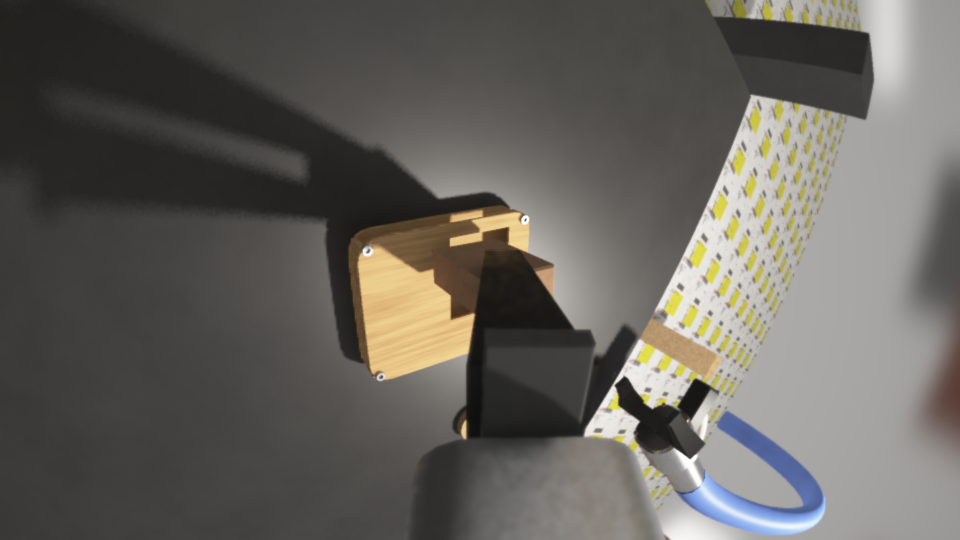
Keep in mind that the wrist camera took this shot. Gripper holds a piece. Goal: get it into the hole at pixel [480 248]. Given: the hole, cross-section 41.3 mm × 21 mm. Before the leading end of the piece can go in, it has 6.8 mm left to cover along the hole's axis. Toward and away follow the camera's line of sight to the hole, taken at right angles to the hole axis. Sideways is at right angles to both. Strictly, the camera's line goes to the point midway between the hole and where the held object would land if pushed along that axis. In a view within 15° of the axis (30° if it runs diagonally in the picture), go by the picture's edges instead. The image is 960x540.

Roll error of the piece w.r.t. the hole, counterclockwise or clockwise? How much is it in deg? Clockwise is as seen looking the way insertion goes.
0°
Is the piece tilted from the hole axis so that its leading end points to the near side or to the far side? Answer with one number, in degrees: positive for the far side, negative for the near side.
+7
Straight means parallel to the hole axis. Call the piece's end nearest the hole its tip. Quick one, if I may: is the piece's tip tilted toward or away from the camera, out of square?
Away
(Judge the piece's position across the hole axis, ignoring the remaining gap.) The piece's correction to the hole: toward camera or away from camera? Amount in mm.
Away from camera, 11.3 mm.
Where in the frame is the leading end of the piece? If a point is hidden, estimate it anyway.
[464, 259]
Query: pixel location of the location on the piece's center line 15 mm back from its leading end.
[477, 267]
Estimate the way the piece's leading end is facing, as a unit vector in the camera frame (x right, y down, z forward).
[-0.48, -0.28, 0.83]
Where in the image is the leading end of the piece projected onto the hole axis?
[486, 252]
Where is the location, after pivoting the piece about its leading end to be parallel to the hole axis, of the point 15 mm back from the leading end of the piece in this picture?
[479, 269]
